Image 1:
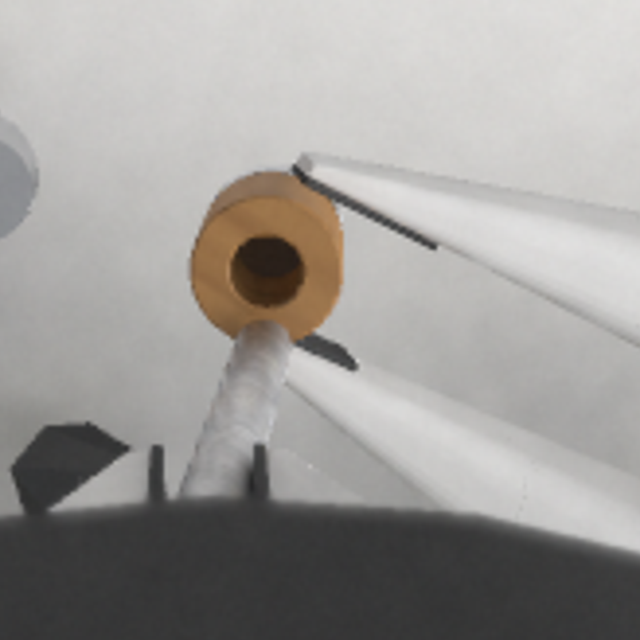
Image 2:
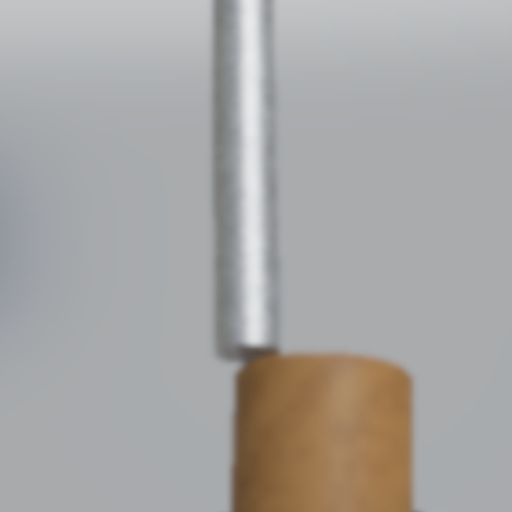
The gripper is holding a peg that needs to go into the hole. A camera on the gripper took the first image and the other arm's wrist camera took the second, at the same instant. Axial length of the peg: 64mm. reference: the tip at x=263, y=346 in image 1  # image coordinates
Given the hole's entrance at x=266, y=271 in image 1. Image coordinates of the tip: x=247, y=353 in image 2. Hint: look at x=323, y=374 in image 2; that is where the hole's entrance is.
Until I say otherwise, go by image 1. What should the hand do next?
Tilt the peg's back end 3 deg to the right, pivoting on its tip. Move the peg 8 mm toward the top of the picture. Then slide it straight in.
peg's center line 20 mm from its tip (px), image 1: x=246, y=400
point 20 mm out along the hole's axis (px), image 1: x=258, y=312
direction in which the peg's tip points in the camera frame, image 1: [0.14, -0.19, 0.97]
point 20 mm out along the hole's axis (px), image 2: x=327, y=174
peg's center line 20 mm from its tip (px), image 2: x=244, y=151
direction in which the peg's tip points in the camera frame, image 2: [0.03, 0.94, -0.34]
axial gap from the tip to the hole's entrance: 1 mm
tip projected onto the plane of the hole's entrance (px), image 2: x=247, y=362
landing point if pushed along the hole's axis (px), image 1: x=263, y=344
